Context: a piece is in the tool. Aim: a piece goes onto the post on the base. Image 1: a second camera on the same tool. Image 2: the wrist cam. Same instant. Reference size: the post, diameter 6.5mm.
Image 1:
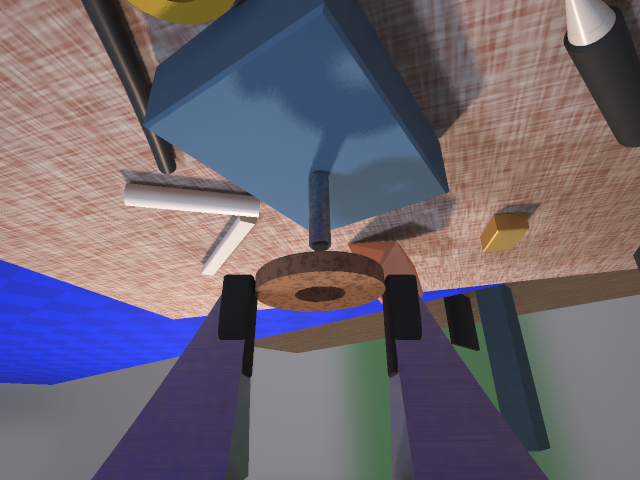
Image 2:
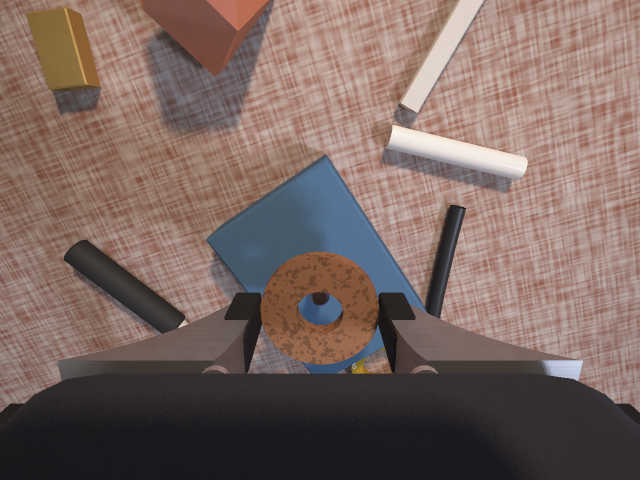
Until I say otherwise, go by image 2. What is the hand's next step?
It's lined up and straight, so slide it straight on.
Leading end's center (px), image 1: (319, 276)
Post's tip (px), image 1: (320, 247)
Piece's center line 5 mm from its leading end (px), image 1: (320, 293)
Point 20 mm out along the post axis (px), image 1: (321, 315)
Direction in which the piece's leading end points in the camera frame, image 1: [-0.04, -0.90, 0.43]
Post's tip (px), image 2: (319, 298)
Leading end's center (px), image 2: (320, 305)
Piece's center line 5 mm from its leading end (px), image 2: (319, 312)
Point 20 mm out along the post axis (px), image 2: (318, 328)
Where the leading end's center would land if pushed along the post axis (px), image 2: (320, 294)
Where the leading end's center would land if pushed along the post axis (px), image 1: (319, 250)
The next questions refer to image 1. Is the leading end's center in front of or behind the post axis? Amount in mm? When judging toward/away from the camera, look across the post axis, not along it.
1 mm behind
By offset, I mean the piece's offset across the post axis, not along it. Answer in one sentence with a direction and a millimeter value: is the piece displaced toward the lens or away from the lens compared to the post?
It is displaced 1 mm away from the lens.
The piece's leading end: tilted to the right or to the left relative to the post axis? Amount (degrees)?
1° left
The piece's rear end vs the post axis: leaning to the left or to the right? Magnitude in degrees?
1° right
